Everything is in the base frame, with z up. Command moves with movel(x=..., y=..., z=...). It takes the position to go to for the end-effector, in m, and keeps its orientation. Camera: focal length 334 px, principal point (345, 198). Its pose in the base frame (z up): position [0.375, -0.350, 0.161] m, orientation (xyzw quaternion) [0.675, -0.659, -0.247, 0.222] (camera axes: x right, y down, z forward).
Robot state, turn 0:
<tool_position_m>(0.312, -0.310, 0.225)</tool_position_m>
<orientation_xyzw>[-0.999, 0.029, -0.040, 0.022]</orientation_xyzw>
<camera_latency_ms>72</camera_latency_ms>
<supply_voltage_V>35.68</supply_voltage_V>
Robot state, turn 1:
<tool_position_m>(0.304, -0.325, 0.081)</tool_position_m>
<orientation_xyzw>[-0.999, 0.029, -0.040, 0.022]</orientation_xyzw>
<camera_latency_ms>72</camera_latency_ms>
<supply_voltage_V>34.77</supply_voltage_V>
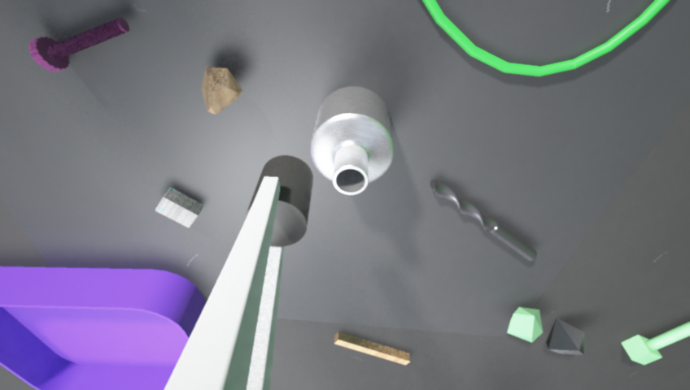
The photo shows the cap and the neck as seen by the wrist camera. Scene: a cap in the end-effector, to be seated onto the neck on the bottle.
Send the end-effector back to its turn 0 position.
movel(x=0.312, y=-0.310, z=0.225)
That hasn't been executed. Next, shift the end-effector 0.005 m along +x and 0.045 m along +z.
movel(x=0.309, y=-0.325, z=0.126)
